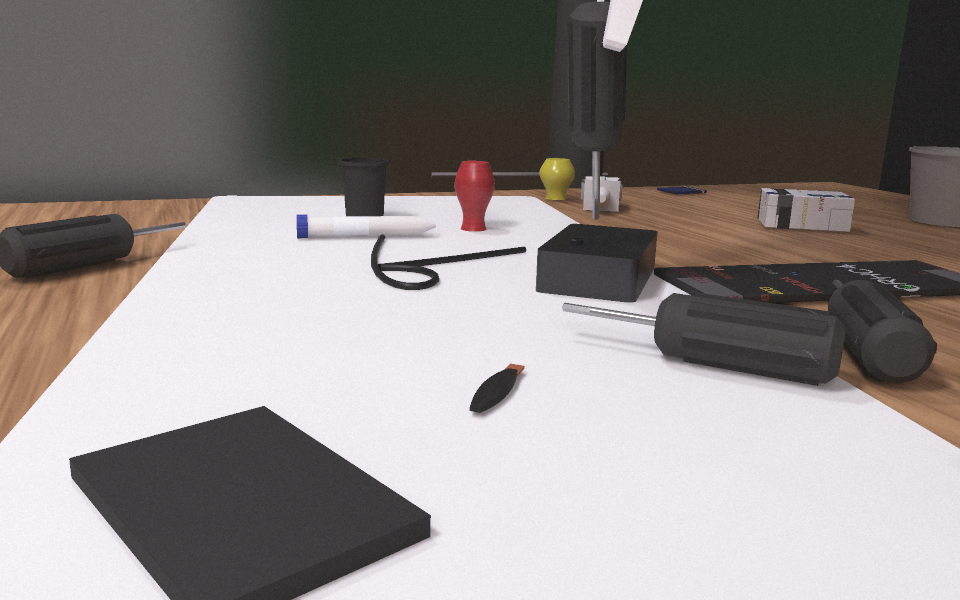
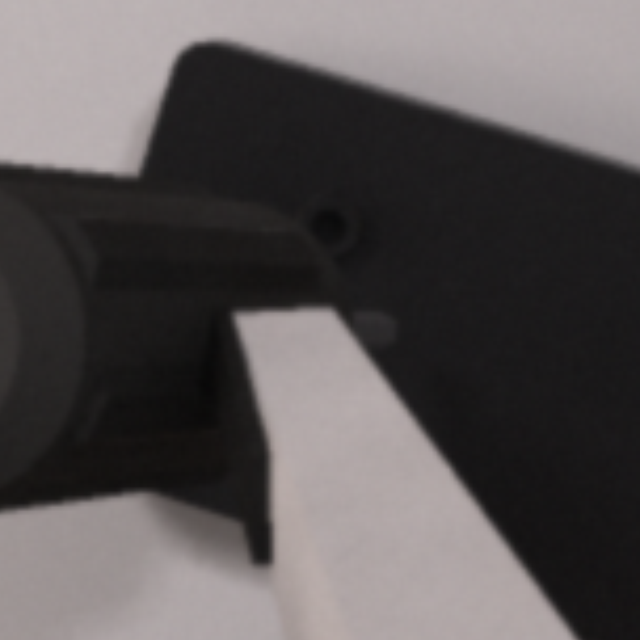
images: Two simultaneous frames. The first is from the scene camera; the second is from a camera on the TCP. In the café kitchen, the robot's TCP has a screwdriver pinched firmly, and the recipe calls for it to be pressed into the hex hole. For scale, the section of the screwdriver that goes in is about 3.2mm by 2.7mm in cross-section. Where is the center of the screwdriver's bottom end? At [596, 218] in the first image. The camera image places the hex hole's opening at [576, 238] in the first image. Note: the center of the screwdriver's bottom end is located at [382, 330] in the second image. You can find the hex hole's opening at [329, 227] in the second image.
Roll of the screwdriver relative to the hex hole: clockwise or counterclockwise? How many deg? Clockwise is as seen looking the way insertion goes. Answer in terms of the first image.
Can't tell exactly from this view: probably between 2 degrees clockwise and 27 degrees counterclockwise. A closer look or another angle would help.
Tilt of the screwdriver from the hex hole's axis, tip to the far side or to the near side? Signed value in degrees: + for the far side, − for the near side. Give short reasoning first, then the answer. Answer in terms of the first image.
If it were straight, the screwdriver would be seen about 80° from end-on
It's seen about 63° from end-on
Its rear end leans 80 - 63 = 17° to the near side, so its tip points to the far side
So: 17
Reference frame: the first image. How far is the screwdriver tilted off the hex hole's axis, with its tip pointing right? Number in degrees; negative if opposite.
3
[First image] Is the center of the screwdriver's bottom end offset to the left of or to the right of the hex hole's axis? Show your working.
Tip at [596, 218], hex hole at [576, 238]
Gap along the axis ≈ 8.3 mm
Pushed straight in, it lands at [594, 236]
Its miss has a component of 18.2 px right
Scale that way ≈ 2.32 px/mm
Offset = 18.2 / 2.32 = 7.8 mm
So: Right
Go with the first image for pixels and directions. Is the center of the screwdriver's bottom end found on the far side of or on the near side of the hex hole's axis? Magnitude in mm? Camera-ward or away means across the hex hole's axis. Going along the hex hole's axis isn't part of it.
6.1 mm to the far side
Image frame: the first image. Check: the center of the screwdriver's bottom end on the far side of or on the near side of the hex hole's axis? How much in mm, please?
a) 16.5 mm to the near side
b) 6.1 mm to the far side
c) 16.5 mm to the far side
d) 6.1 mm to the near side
b
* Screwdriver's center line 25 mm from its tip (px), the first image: [596, 164]
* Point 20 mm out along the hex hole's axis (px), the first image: [579, 192]
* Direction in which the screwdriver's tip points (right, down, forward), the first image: [0.07, 0.84, 0.54]
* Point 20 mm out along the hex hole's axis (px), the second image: [318, 244]
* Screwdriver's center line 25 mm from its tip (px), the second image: [282, 331]
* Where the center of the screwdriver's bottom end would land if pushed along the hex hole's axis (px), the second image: [384, 320]
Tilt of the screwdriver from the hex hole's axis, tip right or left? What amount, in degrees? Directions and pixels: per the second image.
17 degrees right
